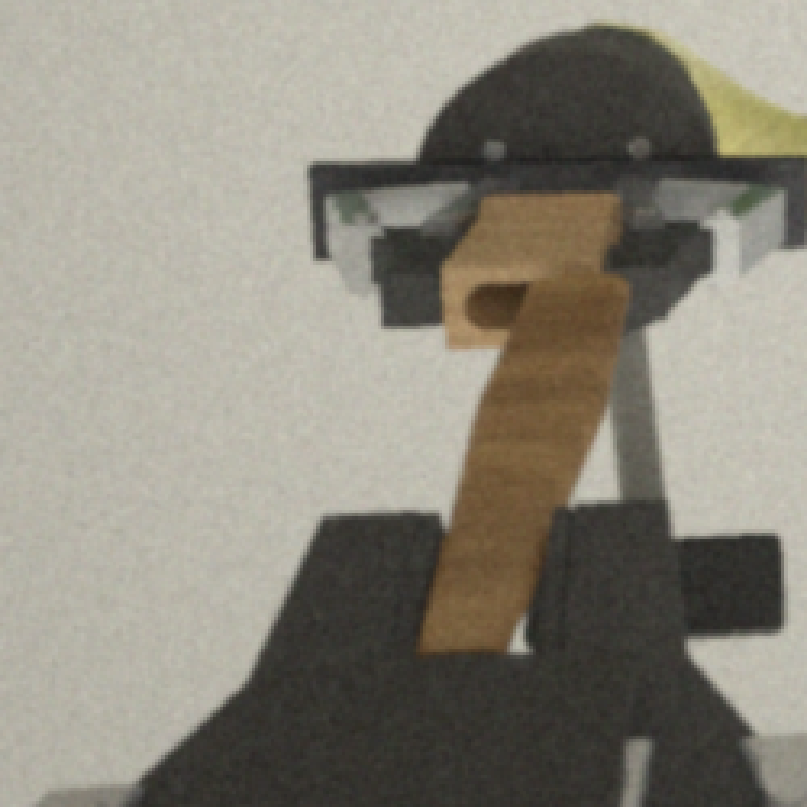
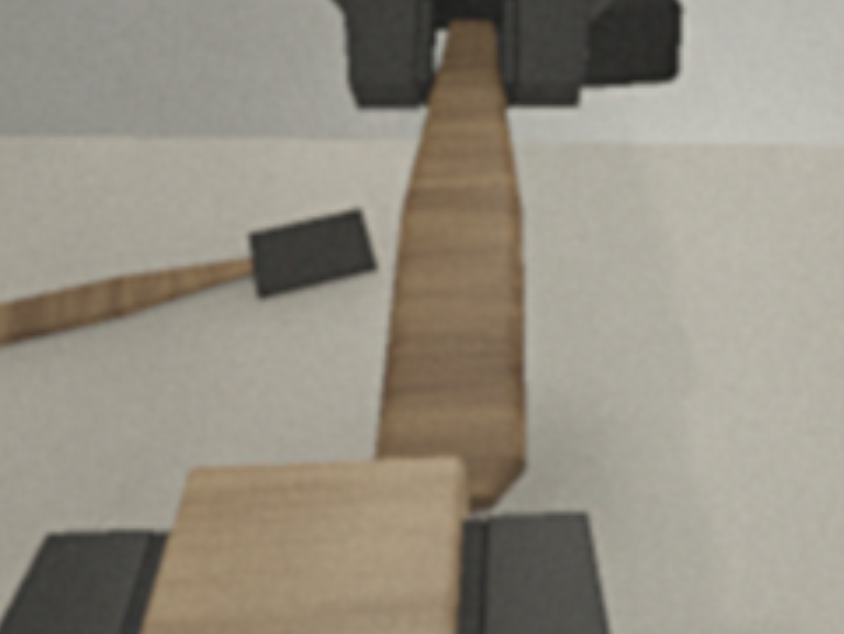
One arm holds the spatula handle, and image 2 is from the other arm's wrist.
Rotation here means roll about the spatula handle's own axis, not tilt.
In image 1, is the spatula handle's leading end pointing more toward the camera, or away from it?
Away
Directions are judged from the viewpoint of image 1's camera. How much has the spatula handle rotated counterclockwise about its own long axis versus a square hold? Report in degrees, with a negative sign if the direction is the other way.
0.0
